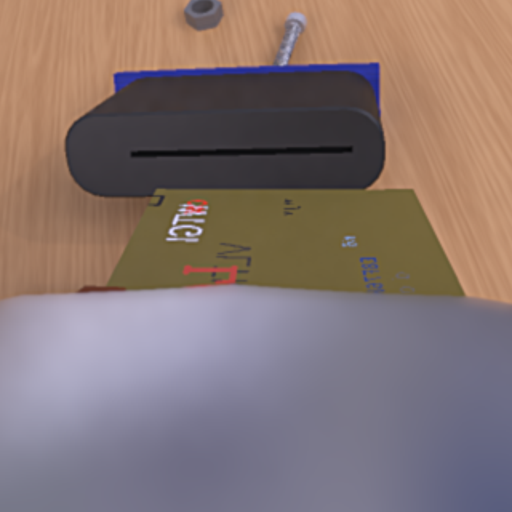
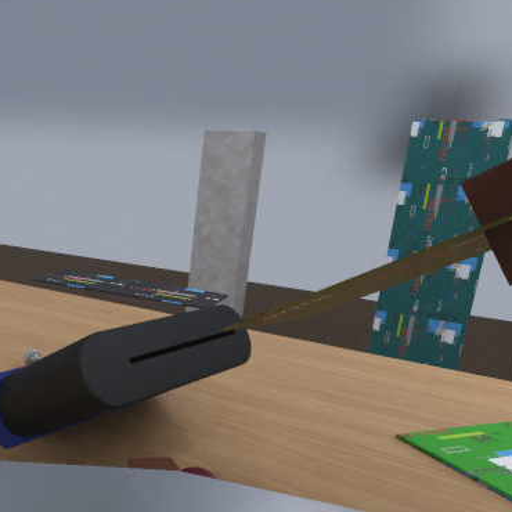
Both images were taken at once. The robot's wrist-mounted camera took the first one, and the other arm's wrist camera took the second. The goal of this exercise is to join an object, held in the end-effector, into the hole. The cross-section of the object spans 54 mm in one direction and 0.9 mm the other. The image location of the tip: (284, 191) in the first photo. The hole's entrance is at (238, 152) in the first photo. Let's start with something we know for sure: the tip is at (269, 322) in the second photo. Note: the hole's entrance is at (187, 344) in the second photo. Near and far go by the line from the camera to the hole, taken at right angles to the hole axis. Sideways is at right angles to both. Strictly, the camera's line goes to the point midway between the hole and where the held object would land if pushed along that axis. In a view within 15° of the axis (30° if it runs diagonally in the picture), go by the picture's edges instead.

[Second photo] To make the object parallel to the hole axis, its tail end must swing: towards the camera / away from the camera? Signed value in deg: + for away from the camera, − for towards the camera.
-4
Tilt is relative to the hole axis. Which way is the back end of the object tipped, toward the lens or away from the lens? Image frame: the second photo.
Away from the lens
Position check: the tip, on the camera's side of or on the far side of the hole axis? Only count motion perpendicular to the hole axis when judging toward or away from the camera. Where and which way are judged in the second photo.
far side
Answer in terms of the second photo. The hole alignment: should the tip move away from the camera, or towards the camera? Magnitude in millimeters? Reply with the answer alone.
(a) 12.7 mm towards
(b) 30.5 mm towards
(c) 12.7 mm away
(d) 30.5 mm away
a
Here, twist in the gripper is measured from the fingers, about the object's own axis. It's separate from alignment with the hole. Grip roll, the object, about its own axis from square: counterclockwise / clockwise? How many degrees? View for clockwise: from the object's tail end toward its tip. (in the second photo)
clockwise, 3 degrees
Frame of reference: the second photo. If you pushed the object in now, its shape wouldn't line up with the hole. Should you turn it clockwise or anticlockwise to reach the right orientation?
Turn it anticlockwise.
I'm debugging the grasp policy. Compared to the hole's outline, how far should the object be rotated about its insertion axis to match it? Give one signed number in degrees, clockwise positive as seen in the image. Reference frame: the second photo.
-3°
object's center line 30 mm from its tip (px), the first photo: (283, 255)
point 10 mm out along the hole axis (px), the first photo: (232, 165)
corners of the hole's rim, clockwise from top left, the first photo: (132, 150), (350, 146), (350, 153), (133, 157)
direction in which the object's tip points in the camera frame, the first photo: [-0.07, -0.26, 0.96]
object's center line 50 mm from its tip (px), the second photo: (452, 253)
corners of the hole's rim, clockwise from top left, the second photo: (130, 357), (233, 329), (235, 333), (132, 363)
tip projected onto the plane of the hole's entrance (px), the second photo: (212, 343)
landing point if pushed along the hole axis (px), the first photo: (292, 158)
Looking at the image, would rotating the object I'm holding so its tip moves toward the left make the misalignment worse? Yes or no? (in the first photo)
Yes
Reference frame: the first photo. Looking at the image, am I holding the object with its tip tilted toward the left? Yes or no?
Yes
